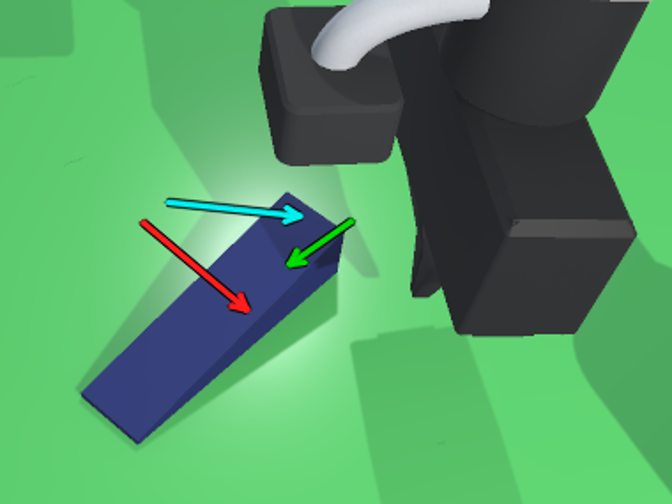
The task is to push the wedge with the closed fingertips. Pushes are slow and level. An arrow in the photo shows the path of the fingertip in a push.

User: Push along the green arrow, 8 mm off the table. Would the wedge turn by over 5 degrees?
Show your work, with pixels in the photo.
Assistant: The push goes from [351, 221] to [289, 264].
In the photo, it goes mostly left.
The center of mass is at [241, 296].
The push's line passes through the center of mass.
Pushing left, through the center of mass, slides it with almost no turn.
Answer: No.
